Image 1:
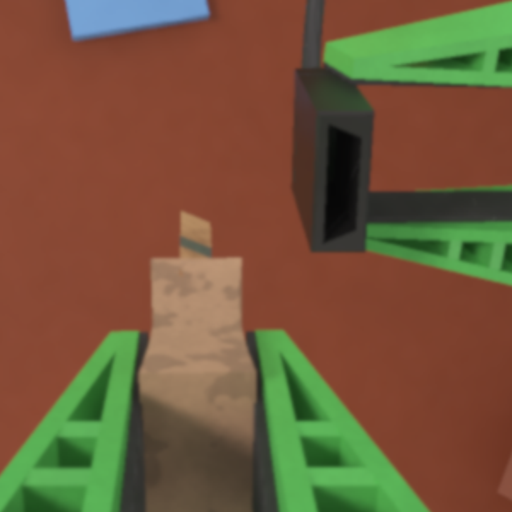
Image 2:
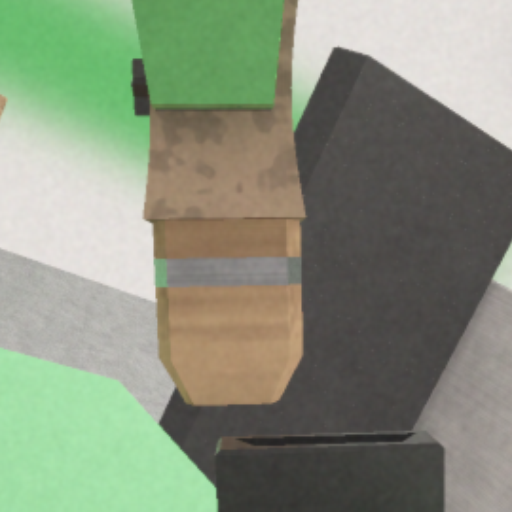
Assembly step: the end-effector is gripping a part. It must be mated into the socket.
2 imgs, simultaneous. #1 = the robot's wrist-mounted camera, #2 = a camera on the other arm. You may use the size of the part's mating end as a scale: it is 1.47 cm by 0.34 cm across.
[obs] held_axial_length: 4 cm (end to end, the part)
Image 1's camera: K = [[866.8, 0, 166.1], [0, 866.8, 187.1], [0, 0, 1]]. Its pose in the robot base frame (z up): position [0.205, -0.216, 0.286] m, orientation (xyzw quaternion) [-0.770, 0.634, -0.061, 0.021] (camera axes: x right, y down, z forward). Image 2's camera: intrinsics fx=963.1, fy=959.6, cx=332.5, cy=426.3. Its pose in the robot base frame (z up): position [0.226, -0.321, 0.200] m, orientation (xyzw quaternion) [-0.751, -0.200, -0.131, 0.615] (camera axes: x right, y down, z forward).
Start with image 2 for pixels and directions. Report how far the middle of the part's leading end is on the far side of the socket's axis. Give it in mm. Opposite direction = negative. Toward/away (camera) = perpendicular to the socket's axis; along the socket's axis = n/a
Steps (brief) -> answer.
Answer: Image 2: leading end at [232, 403], socket at [327, 439]
Image 1: leading end at [196, 251], socket at [342, 185]
Let g be the gap along the axis, d the offset away from image 2's camera, and s the offset to the right in image 2
s ≈ -8.7 mm
In image 2 it looks 3.9 mm out along the axis: 0.98 g + 0.18 d + 0.01 s = 3.9
In image 1 it looks -19.8 mm across the axis (right is positive): -0.89 d + 0.45 s = -19.8
Solving: g = 0.8 mm, d = 17.8 mm
=> 17.8
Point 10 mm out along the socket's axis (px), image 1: [356, 216]
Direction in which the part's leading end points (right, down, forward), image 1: [0.03, -0.35, 0.94]
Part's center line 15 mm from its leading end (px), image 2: [227, 253]
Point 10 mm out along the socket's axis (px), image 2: [325, 320]
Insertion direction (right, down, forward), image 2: [0.02, 0.99, 0.16]
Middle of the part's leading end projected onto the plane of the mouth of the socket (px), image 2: [232, 411]
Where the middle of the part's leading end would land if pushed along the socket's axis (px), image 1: [196, 248]
